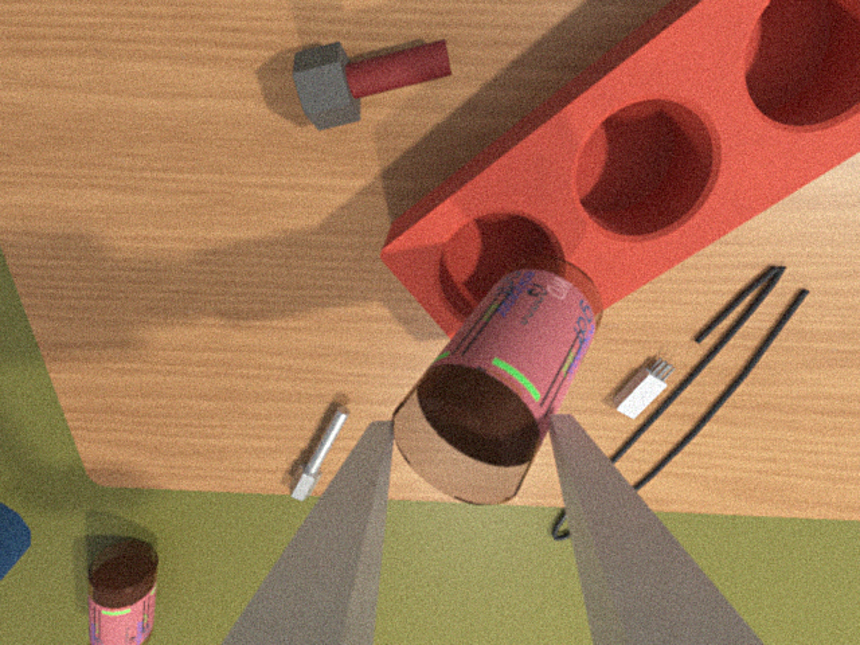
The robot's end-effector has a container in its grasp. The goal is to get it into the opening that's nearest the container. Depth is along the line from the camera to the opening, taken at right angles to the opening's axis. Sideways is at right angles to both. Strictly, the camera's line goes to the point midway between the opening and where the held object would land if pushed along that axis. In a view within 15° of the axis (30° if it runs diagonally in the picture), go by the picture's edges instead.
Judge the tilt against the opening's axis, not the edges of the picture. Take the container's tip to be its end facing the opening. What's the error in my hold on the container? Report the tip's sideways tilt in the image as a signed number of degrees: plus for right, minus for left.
30.1°
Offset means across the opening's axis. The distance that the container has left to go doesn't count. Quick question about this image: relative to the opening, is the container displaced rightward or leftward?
It's displaced rightward.
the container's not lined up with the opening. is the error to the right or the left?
to the right
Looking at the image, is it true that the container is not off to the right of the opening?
No
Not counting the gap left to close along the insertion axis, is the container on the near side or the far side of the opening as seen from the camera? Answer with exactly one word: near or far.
far
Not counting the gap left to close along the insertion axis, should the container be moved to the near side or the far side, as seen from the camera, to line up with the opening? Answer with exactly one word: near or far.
near
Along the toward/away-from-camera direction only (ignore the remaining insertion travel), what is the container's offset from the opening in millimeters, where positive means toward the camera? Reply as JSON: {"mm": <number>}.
{"mm": -8}
